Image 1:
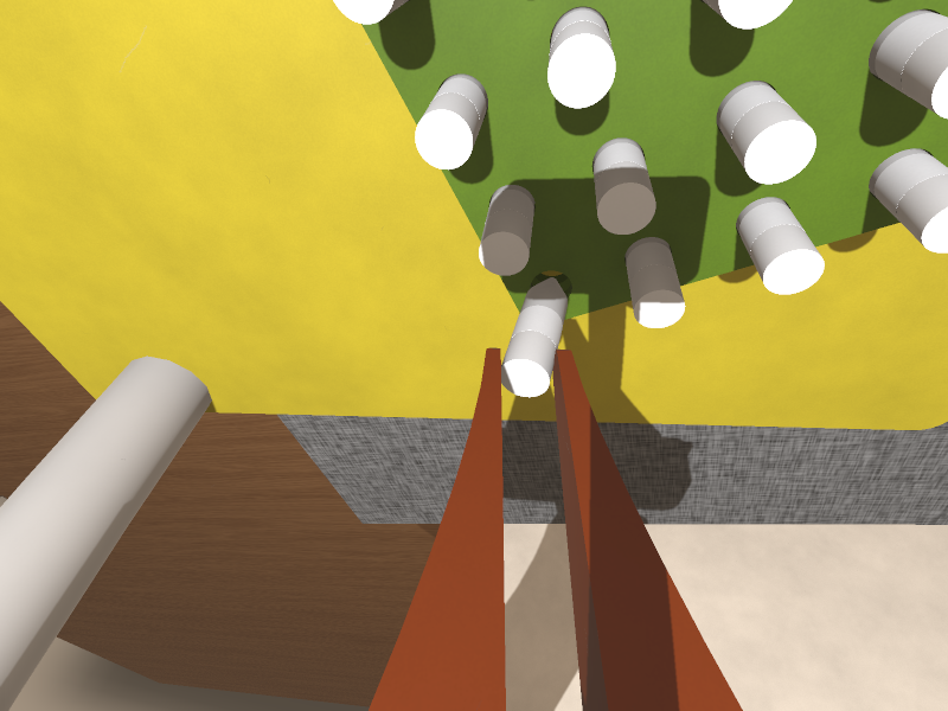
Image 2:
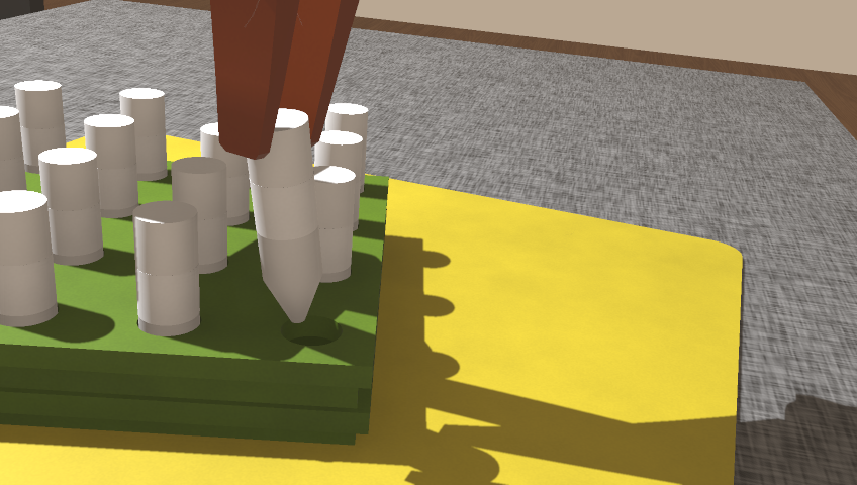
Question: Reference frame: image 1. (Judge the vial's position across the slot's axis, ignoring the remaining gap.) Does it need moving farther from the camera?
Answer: Yes.

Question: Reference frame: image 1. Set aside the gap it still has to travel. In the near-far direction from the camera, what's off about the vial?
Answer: It's too near the camera.

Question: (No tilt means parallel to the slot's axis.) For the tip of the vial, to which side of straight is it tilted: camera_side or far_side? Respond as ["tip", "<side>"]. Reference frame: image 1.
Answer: ["tip", "far_side"]

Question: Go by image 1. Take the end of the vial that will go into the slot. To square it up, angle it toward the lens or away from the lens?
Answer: Toward the lens

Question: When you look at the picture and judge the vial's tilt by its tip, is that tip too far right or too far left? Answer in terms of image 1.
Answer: The tip is too far right.
